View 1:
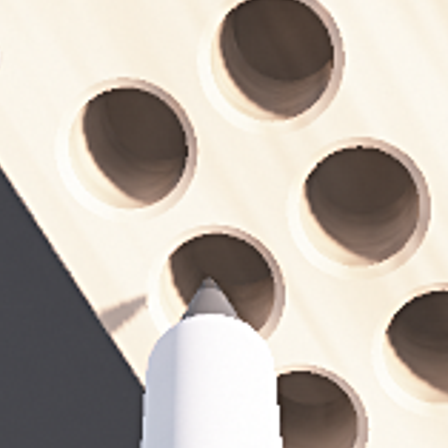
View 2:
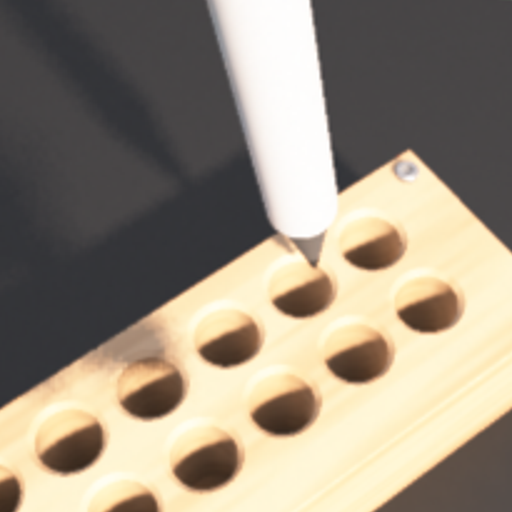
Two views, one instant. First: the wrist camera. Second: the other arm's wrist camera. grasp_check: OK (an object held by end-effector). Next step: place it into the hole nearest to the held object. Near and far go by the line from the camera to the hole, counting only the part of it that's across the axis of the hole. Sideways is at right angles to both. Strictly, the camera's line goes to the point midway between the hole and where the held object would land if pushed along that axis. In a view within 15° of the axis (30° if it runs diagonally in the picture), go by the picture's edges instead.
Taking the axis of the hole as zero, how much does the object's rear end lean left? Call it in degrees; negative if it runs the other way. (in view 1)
-8

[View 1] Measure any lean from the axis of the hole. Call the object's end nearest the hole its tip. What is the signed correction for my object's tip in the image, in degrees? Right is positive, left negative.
8°

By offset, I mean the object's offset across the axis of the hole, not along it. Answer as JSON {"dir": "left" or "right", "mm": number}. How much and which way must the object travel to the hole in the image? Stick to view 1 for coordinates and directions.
{"dir": "right", "mm": 1}

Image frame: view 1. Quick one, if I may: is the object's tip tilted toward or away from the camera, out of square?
Toward

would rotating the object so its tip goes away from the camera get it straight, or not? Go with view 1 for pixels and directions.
yes

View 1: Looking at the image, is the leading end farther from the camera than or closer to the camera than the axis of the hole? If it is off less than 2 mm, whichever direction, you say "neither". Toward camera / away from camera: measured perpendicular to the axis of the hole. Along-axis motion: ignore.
closer

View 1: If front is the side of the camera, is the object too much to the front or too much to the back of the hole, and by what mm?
Too much to the front, 3 mm.
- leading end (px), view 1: (209, 283)
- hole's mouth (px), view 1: (215, 294)
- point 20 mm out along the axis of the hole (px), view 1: (199, 338)
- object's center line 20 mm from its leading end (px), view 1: (209, 347)
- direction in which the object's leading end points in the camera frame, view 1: [0.00, -0.51, 0.86]
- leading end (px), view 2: (314, 266)
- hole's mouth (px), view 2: (299, 285)
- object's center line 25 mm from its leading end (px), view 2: (303, 212)
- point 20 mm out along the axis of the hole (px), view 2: (299, 237)
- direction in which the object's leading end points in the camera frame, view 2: [0.08, 0.27, 0.96]
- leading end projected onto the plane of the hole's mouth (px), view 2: (314, 284)
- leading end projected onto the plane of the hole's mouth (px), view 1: (215, 267)
